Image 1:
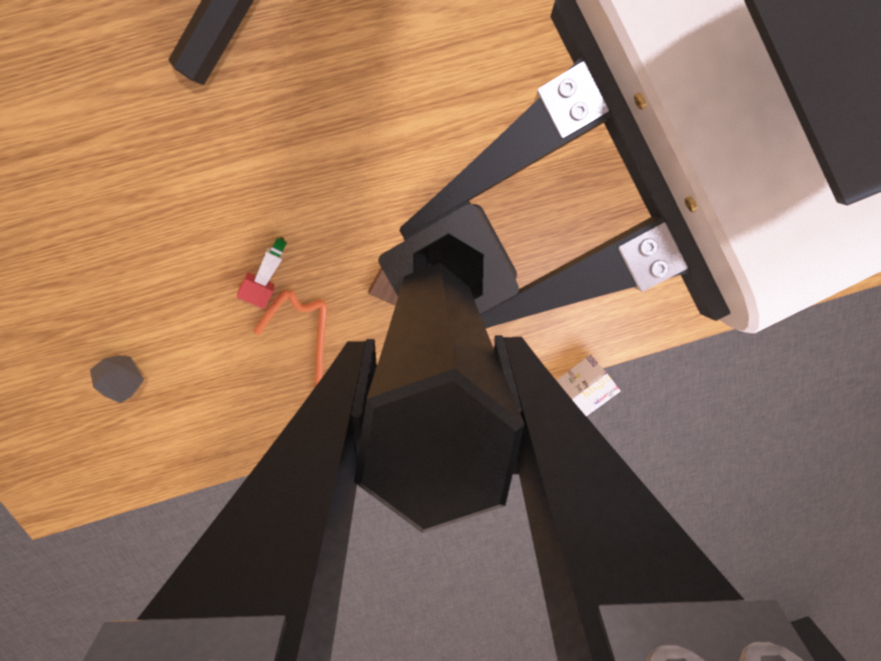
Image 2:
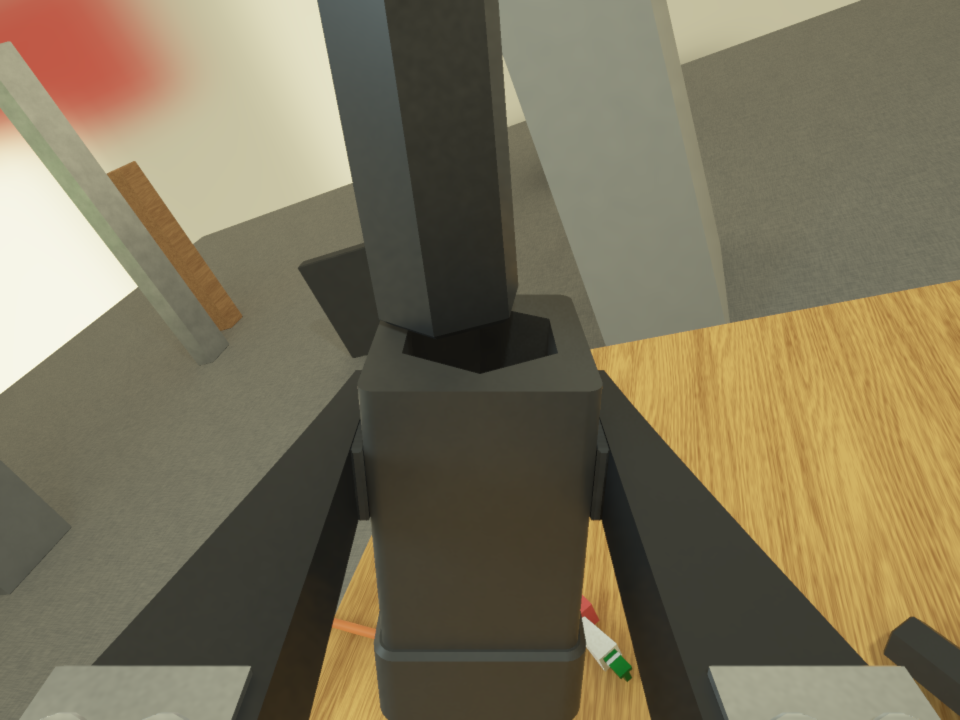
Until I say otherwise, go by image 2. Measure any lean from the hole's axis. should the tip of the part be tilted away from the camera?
no

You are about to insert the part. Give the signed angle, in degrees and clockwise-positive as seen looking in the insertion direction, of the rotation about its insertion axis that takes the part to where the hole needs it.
-10°

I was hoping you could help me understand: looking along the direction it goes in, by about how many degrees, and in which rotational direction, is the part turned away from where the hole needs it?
10° clockwise

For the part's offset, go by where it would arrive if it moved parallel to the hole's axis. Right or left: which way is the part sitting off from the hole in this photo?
left

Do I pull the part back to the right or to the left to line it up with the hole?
right

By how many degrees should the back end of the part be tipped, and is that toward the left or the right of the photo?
6°, toward the right.

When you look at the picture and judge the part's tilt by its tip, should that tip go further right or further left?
The tip should go further left.

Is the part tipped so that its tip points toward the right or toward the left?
Its tip points toward the right.

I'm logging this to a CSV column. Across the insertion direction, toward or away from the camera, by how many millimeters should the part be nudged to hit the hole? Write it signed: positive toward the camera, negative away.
8
